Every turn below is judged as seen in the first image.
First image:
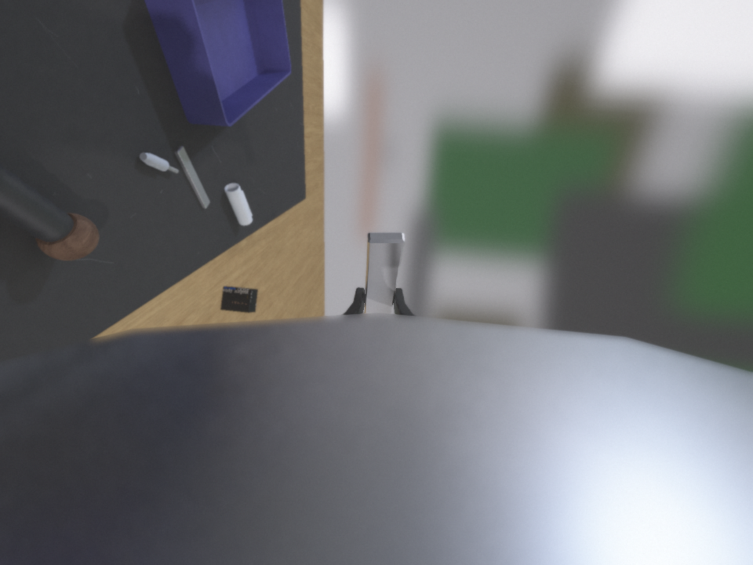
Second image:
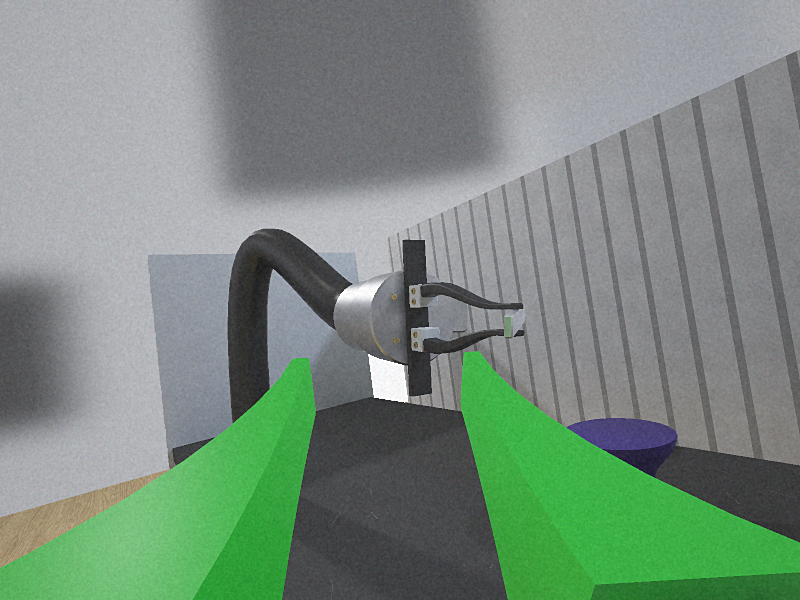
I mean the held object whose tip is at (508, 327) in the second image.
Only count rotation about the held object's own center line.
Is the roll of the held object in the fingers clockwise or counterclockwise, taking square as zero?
Counterclockwise
